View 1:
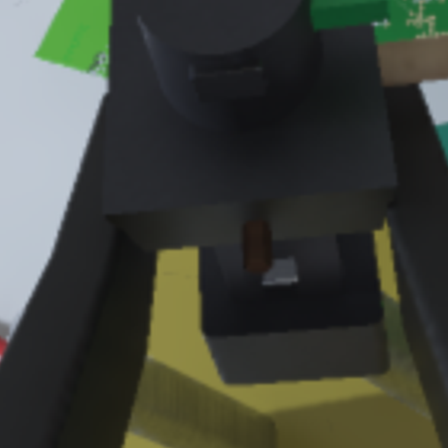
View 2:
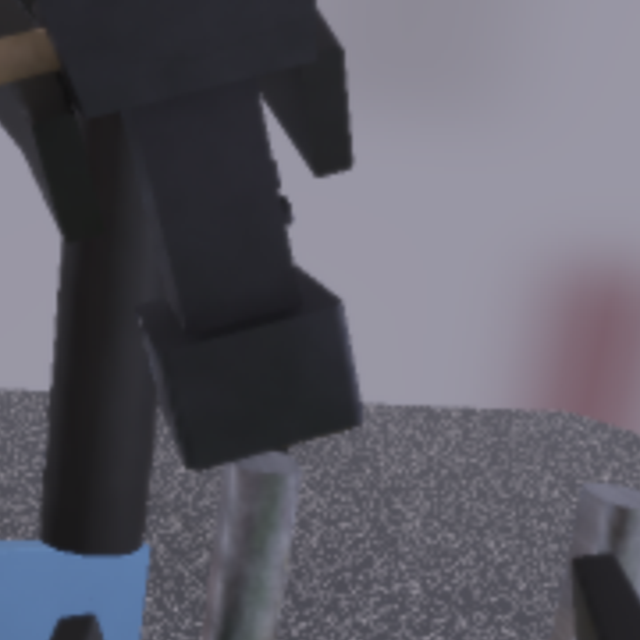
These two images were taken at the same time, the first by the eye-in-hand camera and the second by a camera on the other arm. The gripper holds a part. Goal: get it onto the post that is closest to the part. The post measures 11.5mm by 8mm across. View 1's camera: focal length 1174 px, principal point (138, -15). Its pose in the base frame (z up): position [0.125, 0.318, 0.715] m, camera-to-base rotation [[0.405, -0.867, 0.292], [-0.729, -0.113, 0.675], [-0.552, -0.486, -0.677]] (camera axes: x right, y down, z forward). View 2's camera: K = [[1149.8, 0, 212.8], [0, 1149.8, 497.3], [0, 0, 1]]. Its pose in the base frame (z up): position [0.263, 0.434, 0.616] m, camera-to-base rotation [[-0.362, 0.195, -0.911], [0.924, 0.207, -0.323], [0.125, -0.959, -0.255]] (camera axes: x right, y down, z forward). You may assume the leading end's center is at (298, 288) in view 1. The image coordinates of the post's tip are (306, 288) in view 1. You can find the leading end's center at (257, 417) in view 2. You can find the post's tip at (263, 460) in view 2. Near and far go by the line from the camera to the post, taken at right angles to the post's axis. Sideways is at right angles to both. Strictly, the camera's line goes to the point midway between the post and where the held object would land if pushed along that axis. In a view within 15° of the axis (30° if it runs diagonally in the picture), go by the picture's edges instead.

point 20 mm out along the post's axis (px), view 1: (224, 233)
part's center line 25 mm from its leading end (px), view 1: (270, 178)
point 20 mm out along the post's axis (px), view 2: (288, 280)
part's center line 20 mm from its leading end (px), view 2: (217, 242)
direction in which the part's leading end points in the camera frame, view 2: [0.22, 0.89, 0.39]
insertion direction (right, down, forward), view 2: [-0.13, 0.96, 0.25]
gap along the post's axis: 4 mm
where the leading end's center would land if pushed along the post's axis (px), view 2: (251, 456)
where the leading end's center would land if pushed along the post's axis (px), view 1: (314, 300)
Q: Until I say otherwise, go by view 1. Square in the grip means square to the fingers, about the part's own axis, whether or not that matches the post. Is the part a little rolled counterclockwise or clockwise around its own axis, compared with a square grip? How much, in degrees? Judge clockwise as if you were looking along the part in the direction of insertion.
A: 0.0°
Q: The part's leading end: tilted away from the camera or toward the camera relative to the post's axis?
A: away
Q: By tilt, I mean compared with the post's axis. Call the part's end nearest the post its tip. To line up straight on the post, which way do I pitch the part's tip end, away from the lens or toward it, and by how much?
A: Toward the lens, 12.1°
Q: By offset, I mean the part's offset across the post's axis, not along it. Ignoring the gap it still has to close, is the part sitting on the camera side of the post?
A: Yes
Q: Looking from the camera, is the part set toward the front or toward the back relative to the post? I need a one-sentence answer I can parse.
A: It is set toward the front.
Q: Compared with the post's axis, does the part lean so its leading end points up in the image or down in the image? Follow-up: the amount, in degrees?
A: 18.3° down
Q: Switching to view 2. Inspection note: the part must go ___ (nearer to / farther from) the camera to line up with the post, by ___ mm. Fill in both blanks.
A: Nearer to, 1 mm
